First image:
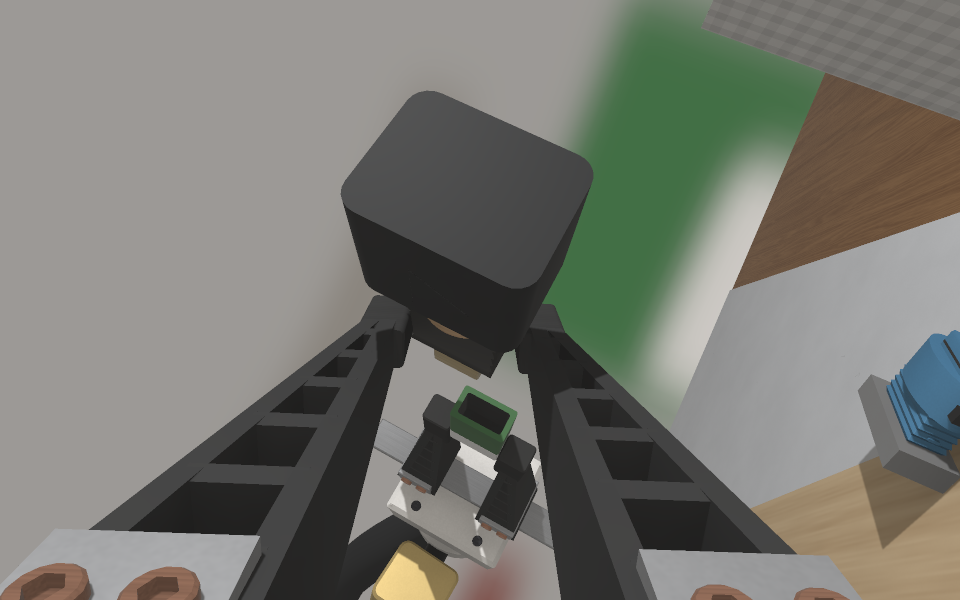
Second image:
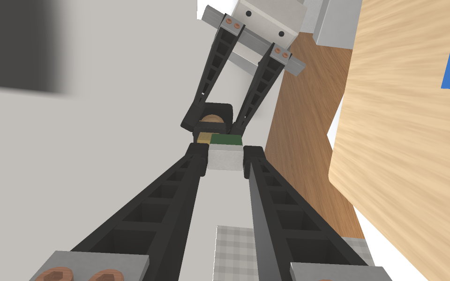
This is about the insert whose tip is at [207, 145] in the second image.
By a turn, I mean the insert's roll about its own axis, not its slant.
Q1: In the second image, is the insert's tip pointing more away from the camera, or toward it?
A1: toward
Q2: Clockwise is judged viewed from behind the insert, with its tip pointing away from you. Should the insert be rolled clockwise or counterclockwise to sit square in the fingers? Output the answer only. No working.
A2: counterclockwise
